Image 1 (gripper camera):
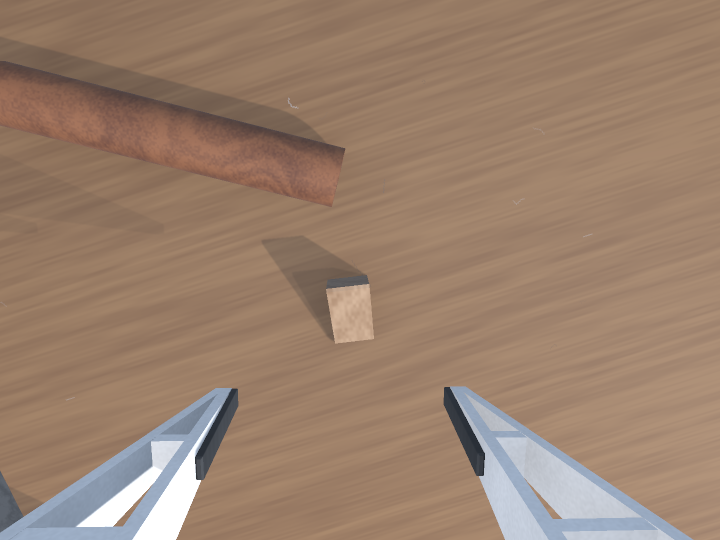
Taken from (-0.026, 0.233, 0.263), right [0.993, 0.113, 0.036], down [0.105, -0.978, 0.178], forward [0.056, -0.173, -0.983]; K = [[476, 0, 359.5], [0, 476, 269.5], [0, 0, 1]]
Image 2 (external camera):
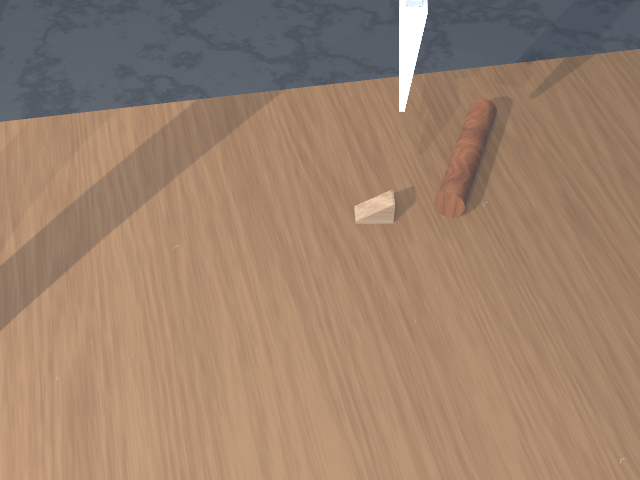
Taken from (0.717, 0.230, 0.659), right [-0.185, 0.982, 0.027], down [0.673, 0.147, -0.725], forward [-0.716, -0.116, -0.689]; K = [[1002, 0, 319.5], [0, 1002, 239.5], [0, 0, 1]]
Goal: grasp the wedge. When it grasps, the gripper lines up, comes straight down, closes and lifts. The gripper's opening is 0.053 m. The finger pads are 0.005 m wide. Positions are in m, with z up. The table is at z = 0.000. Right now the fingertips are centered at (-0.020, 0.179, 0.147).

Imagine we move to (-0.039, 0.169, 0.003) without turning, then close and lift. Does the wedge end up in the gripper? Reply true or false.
false

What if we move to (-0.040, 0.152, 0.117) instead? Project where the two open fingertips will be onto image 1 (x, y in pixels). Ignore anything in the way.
(189, 428) and (351, 426)

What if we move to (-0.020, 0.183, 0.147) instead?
(239, 383) and (445, 382)

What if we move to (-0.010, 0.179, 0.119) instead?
(290, 360) and (457, 359)

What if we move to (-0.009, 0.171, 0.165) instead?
(268, 469) and (500, 466)

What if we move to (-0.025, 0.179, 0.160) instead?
(205, 418) and (433, 416)

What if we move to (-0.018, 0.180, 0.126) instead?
(260, 364) and (435, 364)

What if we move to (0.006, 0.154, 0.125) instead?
(332, 448) and (499, 446)
